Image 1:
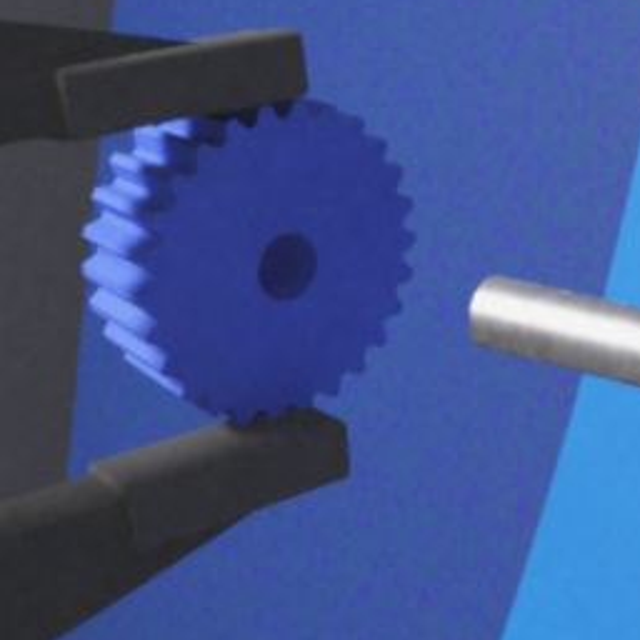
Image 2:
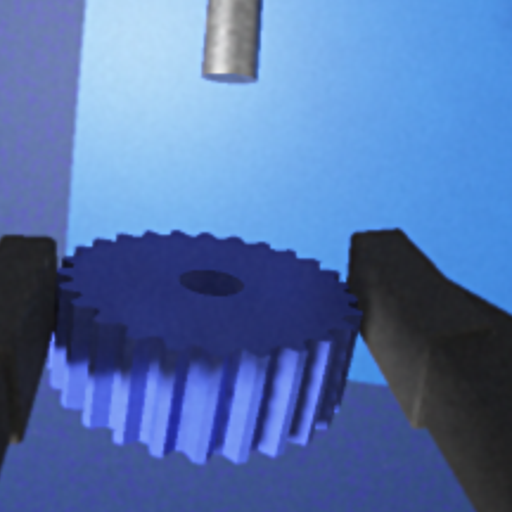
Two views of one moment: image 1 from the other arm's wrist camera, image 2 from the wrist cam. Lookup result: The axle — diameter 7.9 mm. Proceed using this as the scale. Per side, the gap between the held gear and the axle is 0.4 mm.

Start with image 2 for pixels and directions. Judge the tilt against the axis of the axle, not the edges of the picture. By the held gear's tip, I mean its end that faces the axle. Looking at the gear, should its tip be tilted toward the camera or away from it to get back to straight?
away
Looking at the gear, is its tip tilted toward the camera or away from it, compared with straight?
toward
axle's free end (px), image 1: (488, 311)
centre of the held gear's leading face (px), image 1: (288, 267)
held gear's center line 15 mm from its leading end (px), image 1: (223, 238)
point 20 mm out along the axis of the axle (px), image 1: (340, 278)
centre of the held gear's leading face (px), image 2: (211, 282)
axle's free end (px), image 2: (229, 78)
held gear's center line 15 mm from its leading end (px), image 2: (196, 375)
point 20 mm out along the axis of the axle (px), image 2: (217, 224)
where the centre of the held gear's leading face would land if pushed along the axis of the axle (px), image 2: (229, 78)
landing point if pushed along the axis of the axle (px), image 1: (488, 311)
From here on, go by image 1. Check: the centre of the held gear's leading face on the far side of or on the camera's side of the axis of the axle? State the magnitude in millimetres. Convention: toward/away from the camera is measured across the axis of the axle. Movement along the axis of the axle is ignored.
0.0 mm
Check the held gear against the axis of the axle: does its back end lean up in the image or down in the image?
up
